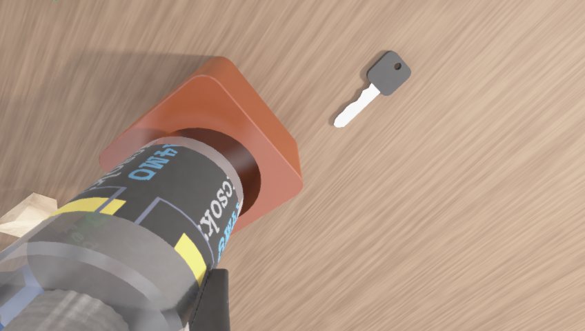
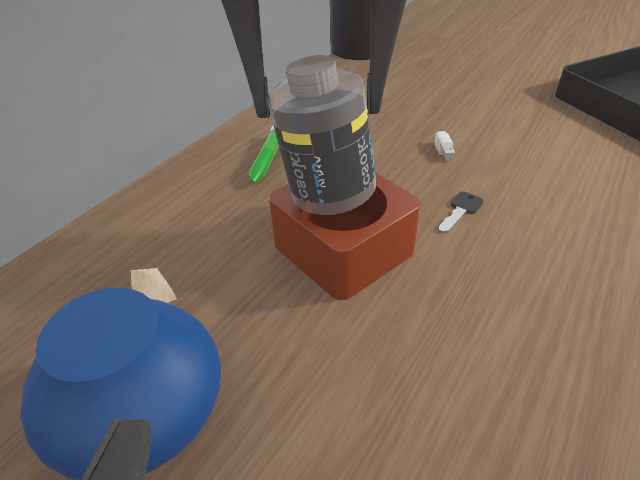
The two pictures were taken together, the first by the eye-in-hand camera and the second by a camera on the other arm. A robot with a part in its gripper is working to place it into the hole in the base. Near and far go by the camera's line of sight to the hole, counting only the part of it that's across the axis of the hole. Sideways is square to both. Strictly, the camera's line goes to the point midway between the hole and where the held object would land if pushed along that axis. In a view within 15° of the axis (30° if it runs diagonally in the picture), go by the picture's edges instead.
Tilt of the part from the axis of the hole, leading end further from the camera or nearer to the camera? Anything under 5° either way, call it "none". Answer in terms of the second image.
none

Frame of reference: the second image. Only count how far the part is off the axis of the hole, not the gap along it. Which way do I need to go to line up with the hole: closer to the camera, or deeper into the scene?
Closer to the camera.

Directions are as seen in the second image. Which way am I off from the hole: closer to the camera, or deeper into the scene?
Deeper into the scene.

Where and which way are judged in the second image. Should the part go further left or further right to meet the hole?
right

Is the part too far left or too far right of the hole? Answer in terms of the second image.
left
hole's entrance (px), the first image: (203, 180)
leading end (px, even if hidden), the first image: (188, 187)
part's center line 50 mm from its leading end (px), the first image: (123, 271)
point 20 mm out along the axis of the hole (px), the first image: (193, 206)
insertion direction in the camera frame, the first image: [-0.06, -0.49, 0.87]
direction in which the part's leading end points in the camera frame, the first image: [0.09, -0.45, 0.89]
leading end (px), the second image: (334, 190)
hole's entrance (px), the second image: (342, 201)
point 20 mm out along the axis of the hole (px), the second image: (342, 175)
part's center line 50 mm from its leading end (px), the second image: (320, 117)
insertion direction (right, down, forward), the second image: [0.02, 0.74, 0.67]
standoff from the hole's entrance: 8 mm
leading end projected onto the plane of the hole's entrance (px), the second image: (334, 200)
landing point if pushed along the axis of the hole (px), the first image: (192, 178)
